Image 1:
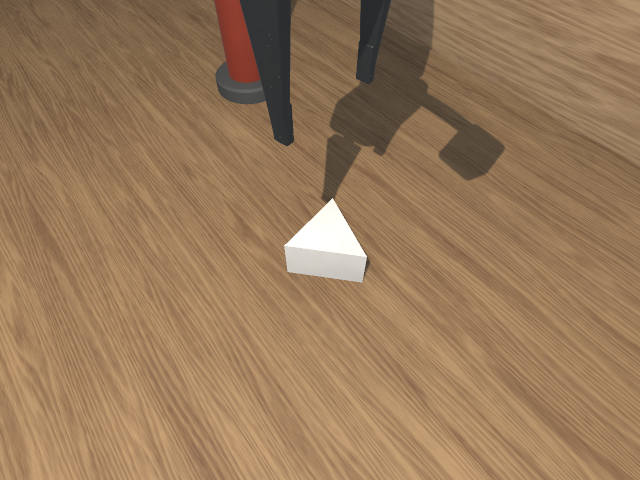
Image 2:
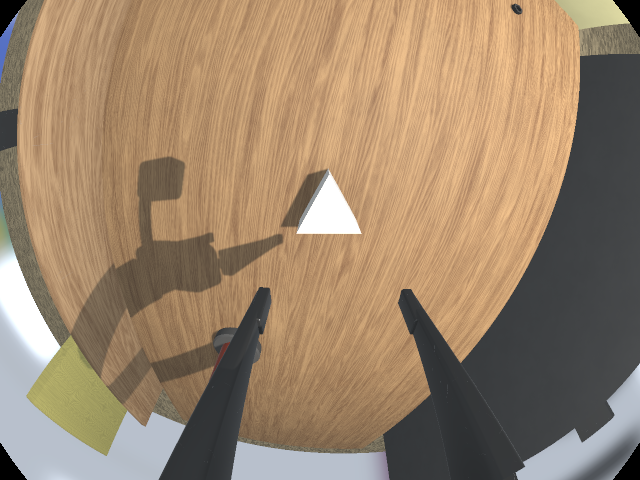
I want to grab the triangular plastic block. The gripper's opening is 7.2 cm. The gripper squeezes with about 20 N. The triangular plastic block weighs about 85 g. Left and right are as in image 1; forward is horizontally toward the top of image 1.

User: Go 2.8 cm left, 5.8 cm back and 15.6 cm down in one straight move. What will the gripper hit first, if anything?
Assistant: The triangular plastic block
